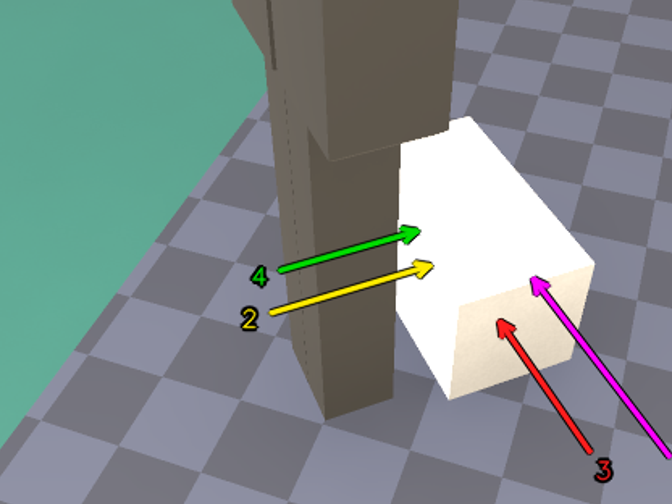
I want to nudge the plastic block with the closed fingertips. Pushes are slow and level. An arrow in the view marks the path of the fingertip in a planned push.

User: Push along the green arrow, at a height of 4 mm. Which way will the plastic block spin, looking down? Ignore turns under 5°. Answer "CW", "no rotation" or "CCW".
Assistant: CW
